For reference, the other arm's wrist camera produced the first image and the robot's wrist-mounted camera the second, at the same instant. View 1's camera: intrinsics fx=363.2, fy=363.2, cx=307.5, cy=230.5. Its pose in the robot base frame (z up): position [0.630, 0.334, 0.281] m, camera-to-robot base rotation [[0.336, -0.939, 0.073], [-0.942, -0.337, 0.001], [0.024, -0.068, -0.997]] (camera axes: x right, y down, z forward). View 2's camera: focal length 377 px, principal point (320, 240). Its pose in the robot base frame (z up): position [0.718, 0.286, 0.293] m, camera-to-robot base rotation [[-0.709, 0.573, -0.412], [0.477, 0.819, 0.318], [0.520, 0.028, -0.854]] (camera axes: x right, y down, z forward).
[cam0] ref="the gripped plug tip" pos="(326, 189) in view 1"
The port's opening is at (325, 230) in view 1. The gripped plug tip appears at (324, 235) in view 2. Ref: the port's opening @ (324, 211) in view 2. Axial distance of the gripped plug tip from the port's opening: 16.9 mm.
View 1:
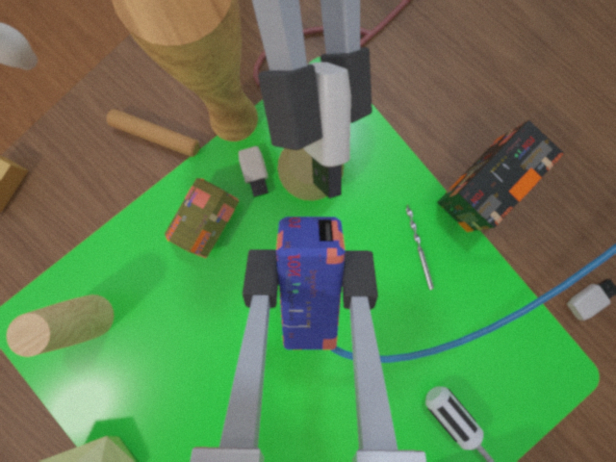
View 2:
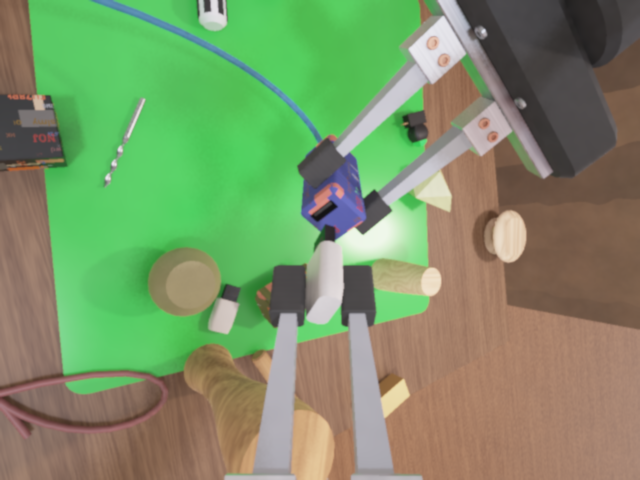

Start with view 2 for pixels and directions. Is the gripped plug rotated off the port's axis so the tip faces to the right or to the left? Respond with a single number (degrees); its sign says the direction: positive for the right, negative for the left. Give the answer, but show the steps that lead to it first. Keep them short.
Tip at (324, 235)
30 mm back along its center line: (323, 294)
If it were straight, that would be at (324, 290)
The difference has a component of 1.3 px to the left
At about 2.94 px/mm, that's 1.3 / 2.94 = 0.4 mm
Its rear end leans asin(0.4 / 30) = 1° that way, so its tip points to the right
Answer: +1

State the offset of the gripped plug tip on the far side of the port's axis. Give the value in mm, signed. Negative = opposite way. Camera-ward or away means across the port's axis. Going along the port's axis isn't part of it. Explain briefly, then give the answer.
View 2: tip at (324, 235), port at (324, 211)
View 1: tip at (326, 189), port at (325, 230)
Let g be the gap along the axis, d the offset away from view 2's camera, and s the offset to the right in view 2
s ≈ 0.1 mm
In view 2 it looks 9.6 mm out along the axis: 0.56 g + 0.83 d = 9.6
In view 1 it looks -0.2 mm across the axis (right is positive): -0.79 d - 0.62 s = -0.2
Solving: g = 16.9 mm, d = 0.2 mm
Answer: +0.2

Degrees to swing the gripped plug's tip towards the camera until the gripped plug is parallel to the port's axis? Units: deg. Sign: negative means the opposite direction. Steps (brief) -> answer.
Tip at (324, 235)
30 mm back along its center line: (323, 294)
If it were straight, that would be at (324, 290)
The difference has a component of 5.0 px further from the camera
At about 2.04 px/mm, that's 5.0 / 2.04 = 2.5 mm
Its rear end leans asin(2.5 / 30) = 5° that way, so its tip points nearer to the camera
Answer: -5

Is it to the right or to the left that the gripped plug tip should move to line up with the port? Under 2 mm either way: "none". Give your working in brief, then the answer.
Tip at (324, 235), port at (324, 211)
Gap along the axis ≈ 16.9 mm
Pushed straight in, it lands at (324, 211)
Its miss has a component of 0.2 px to the right
Scale that way ≈ 2.3 px/mm
Offset = 0.2 / 2.3 = 0.1 mm
Answer: none

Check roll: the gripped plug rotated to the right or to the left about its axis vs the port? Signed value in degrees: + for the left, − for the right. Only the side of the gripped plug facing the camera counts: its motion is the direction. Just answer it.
+25

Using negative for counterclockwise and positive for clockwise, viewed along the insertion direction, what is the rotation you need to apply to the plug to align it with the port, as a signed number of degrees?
+25°

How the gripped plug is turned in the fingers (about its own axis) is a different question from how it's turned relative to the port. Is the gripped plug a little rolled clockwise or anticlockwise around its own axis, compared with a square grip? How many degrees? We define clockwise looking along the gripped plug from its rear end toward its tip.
23° clockwise

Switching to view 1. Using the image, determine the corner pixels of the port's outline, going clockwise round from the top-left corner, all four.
(318, 219), (331, 219), (333, 241), (319, 241)

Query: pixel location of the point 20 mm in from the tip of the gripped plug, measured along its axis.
(325, 129)

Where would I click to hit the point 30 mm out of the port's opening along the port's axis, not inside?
(328, 152)

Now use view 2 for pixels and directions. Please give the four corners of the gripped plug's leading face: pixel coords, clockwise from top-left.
(325, 223), (335, 226), (323, 246), (313, 243)

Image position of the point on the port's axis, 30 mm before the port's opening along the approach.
(324, 256)

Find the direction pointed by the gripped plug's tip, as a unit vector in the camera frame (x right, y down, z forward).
[0.02, -0.69, 0.73]

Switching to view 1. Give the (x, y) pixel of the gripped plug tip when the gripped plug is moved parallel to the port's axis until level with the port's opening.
(325, 230)
